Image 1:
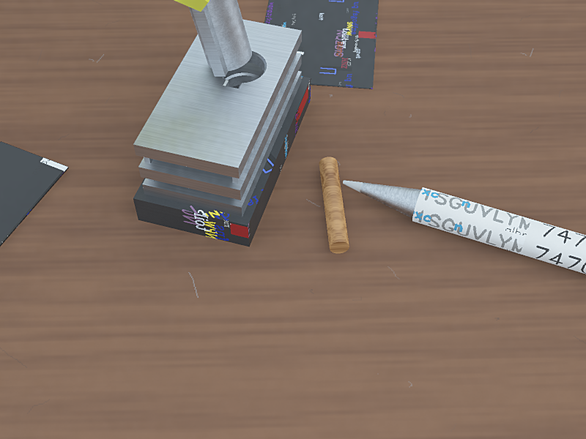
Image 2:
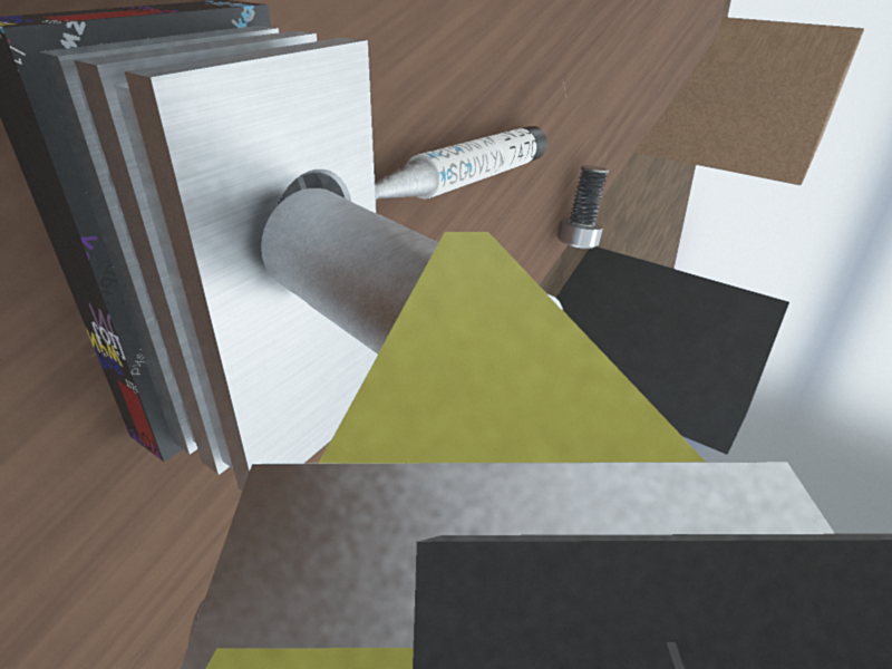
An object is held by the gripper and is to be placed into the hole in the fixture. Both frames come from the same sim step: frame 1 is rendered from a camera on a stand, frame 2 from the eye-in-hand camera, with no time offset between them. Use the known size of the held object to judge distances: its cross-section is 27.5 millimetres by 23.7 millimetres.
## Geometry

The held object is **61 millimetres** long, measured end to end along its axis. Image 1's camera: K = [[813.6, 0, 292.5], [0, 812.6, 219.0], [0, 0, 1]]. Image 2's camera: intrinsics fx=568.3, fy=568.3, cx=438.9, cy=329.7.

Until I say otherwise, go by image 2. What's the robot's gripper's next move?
Swing the object's tail end 6° up in the image and 10° farther from the camera, pivoting on its tip. Shift the object 3.7 mm up in the image and 5.0 mm farther from the camera. Then push it straight in.
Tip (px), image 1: [229, 57]
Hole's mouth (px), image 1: [241, 66]
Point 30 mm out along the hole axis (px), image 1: [238, 19]
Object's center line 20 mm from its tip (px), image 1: [219, 25]
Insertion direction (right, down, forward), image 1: [0.00, 0.62, 0.78]
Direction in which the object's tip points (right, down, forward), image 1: [0.20, 0.67, 0.72]
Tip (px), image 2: [309, 240]
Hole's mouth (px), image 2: [315, 225]
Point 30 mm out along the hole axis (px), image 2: [417, 260]
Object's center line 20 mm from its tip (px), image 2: [363, 271]
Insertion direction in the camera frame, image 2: [-0.82, -0.34, 0.46]
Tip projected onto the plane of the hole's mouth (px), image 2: [295, 235]
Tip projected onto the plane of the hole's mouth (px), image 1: [230, 64]

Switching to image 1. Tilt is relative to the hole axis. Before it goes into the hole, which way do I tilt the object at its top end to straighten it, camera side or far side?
Camera side

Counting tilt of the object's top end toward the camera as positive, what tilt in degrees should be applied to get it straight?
5°

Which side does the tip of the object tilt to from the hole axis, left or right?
Right
